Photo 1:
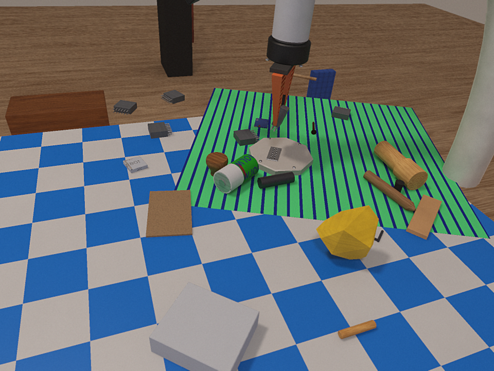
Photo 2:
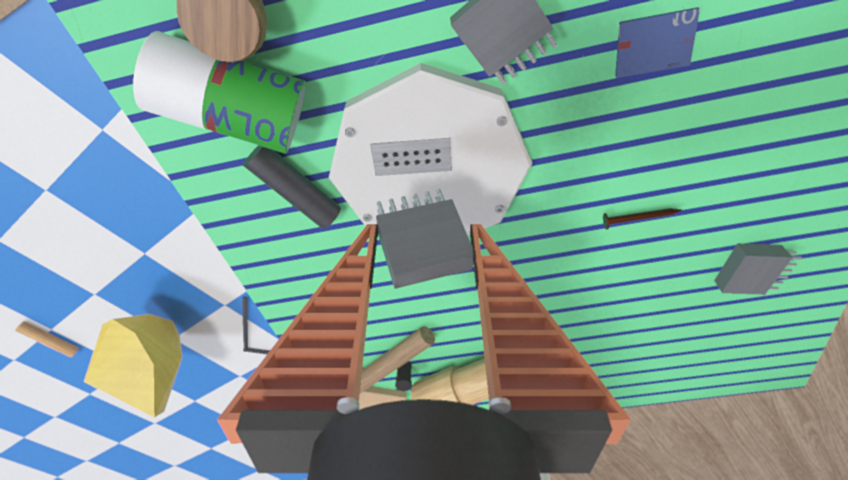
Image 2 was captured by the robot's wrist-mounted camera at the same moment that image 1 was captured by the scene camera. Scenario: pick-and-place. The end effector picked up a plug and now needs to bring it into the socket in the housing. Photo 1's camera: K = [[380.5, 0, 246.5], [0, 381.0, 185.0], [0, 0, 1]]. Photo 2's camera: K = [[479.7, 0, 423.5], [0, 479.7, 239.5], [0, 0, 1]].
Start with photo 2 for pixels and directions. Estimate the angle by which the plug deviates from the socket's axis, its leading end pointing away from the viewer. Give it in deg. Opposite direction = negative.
-16.6
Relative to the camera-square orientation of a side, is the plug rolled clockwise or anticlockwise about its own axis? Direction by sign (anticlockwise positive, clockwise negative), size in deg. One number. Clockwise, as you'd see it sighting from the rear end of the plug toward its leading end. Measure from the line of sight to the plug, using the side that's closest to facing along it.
-12.8
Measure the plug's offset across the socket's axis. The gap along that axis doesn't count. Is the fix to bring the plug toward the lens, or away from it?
Away from the lens, 5 mm.
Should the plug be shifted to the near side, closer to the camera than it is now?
No
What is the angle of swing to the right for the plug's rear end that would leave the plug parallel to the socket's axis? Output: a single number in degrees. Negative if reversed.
-17.8
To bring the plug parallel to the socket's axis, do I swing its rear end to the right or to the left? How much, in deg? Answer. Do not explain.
17.8 degrees left
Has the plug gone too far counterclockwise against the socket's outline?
No
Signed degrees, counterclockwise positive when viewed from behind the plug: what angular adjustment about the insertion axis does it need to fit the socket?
+4.7
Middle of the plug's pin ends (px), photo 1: x=273, y=128
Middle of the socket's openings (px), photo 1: x=274, y=153
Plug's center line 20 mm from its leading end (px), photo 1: x=280, y=117
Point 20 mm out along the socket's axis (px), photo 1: x=275, y=142
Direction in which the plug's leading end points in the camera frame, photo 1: [-0.43, 0.82, 0.38]
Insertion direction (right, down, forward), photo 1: [-0.07, 0.79, 0.60]
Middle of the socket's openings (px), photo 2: x=411, y=158
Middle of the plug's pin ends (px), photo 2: x=408, y=199
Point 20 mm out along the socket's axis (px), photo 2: x=410, y=181
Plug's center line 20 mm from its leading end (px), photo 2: x=422, y=239
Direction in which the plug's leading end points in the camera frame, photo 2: [-0.29, -0.81, 0.51]
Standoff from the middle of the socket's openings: 42 mm
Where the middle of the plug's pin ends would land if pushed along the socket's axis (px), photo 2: x=411, y=148
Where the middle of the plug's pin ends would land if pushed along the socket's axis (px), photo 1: x=270, y=152
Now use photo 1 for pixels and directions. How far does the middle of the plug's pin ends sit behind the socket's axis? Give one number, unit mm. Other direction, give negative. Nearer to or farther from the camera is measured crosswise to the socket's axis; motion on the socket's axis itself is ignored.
1
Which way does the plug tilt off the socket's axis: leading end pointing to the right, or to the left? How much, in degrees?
19.7 degrees left
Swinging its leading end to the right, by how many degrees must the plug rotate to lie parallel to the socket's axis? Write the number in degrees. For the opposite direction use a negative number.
19.7
